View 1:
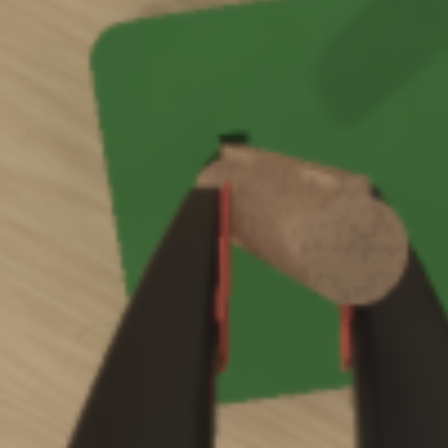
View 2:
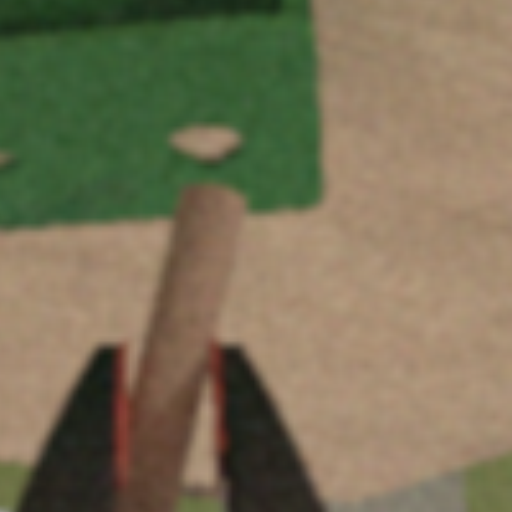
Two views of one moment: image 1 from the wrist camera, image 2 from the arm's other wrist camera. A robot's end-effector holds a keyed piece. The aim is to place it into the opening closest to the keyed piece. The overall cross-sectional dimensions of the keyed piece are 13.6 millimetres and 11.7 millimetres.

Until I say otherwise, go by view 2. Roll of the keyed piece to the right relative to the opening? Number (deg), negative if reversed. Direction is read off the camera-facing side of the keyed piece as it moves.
8

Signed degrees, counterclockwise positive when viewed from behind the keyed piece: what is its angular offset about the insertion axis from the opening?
-8

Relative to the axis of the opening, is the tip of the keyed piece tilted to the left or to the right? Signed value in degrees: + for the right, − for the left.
13

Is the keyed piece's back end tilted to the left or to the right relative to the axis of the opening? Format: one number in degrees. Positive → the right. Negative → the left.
-13

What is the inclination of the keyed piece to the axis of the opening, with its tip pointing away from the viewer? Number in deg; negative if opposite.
-1

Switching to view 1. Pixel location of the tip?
(231, 196)

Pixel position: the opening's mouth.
(240, 186)

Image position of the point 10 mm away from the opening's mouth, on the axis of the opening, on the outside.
(238, 194)

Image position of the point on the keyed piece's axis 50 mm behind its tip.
(314, 232)

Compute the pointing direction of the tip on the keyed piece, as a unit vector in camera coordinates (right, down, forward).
[-0.25, -0.13, 0.96]

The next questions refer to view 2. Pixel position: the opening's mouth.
(206, 146)

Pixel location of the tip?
(213, 199)

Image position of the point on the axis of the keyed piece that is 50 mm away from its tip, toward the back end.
(147, 478)

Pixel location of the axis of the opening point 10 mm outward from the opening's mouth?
(207, 196)

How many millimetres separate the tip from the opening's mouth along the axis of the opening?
10.7 mm

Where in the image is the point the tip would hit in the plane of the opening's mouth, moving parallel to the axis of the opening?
(212, 146)

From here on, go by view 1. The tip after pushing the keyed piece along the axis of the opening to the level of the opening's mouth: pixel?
(234, 188)

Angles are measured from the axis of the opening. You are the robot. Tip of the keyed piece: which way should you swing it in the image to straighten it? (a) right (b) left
a
